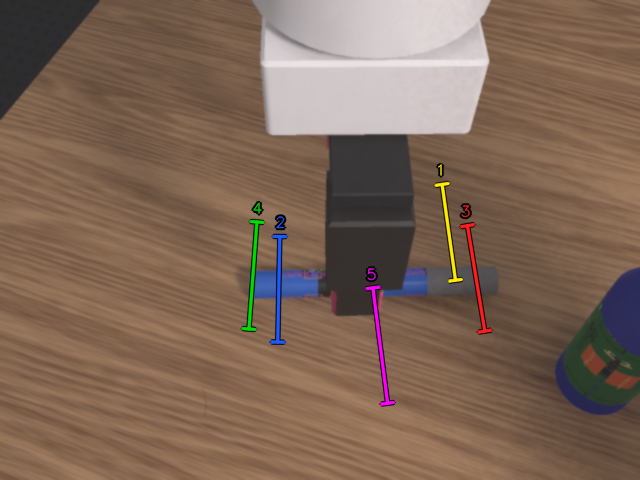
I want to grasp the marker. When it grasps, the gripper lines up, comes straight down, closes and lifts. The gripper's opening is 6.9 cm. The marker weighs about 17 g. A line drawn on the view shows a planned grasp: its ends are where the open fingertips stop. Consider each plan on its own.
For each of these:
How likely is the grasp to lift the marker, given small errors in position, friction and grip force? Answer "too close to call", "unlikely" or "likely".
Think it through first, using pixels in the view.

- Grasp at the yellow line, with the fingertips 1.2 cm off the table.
Open fingertips: [442, 184] and [455, 280]
Way in: a finger hits the marker at [443, 278].
Answer: unlikely

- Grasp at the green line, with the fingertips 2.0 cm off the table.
Open fingertips: [248, 328] and [256, 221]
Way in: clear.
Between the pads: nothing. They close 0.4 cm short of it.
Answer: unlikely
